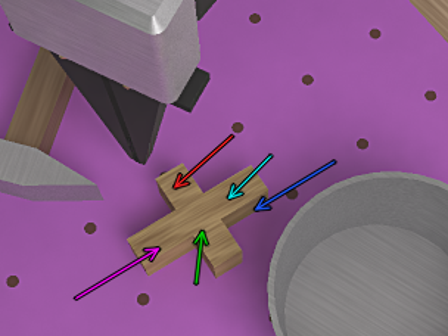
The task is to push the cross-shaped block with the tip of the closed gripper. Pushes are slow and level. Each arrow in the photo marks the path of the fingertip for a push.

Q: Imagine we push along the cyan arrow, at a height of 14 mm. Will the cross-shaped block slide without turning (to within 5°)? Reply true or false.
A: true
